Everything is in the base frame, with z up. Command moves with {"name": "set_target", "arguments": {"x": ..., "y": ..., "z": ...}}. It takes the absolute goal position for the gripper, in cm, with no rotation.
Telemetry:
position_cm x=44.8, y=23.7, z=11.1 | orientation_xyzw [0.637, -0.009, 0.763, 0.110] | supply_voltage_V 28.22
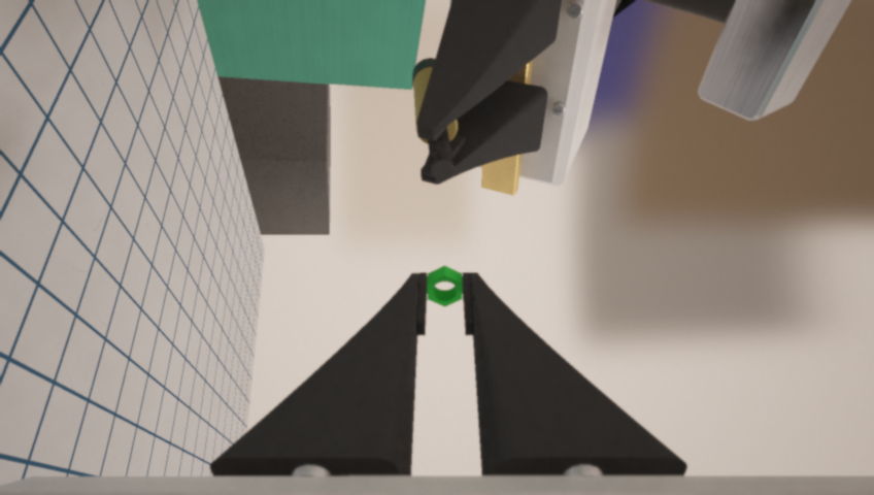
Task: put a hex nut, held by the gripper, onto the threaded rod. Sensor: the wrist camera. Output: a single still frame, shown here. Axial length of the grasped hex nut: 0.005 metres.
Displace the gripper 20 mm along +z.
{"name": "set_target", "arguments": {"x": 44.8, "y": 23.7, "z": 13.1}}
